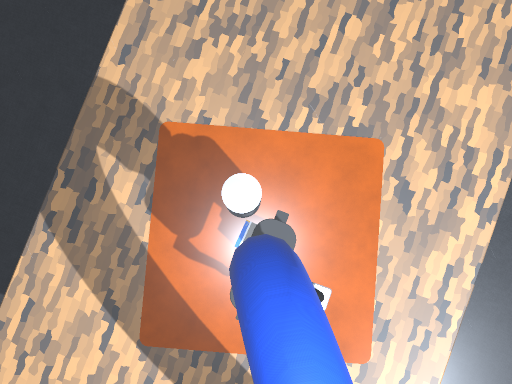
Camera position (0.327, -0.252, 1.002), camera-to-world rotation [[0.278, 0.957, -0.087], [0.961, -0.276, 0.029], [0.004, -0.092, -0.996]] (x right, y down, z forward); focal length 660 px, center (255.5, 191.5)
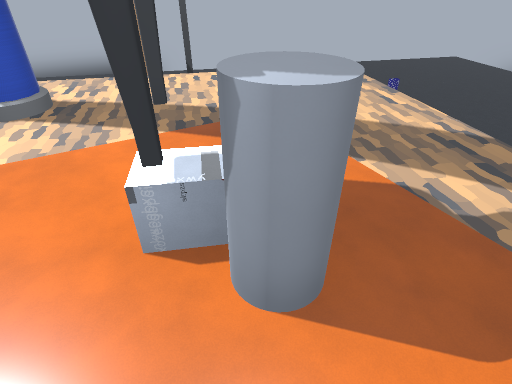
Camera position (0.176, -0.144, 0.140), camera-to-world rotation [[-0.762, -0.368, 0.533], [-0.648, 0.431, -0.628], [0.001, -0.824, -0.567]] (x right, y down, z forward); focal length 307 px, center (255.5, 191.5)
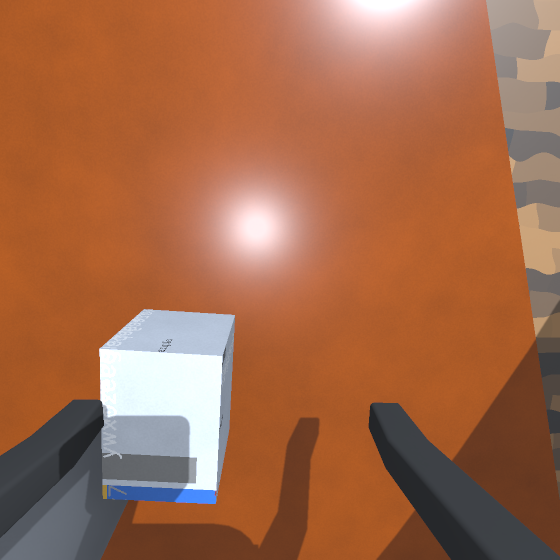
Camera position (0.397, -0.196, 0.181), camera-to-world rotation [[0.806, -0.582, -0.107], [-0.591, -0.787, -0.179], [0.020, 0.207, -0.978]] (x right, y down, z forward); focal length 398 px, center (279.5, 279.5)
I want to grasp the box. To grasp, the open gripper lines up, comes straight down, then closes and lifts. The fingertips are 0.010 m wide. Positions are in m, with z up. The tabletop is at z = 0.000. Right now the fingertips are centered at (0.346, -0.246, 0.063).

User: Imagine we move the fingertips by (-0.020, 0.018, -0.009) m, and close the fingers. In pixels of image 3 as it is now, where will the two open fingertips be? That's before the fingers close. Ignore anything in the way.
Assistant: (34, 395) and (287, 397)

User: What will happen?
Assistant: The fingers miss it, and close on air.

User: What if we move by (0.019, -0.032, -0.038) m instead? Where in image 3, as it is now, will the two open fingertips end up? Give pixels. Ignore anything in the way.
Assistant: (224, 395) and (426, 398)

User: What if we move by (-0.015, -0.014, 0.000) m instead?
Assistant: (97, 468) and (355, 470)

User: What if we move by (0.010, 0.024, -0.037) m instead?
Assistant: (119, 307) and (334, 310)
